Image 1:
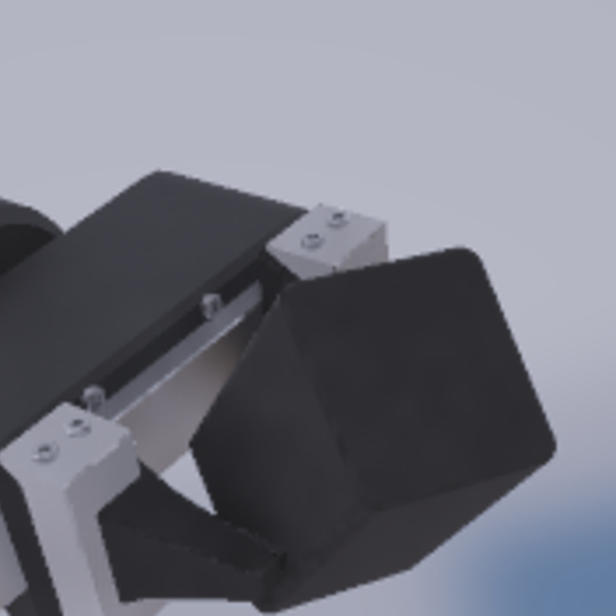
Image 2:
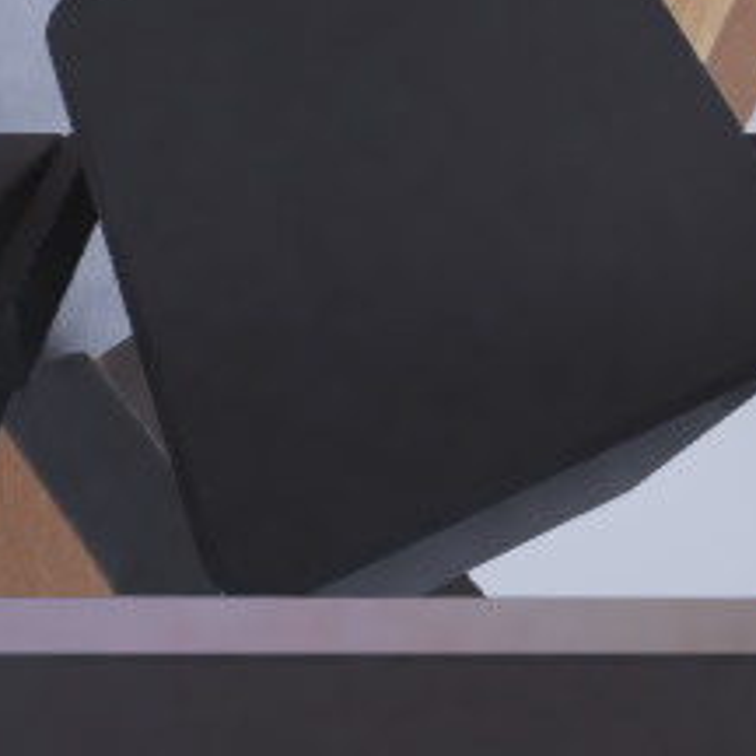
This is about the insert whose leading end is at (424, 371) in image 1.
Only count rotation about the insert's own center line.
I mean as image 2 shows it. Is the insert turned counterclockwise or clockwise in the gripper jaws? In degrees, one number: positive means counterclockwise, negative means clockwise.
24

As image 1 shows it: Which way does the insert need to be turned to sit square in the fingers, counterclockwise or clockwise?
counterclockwise
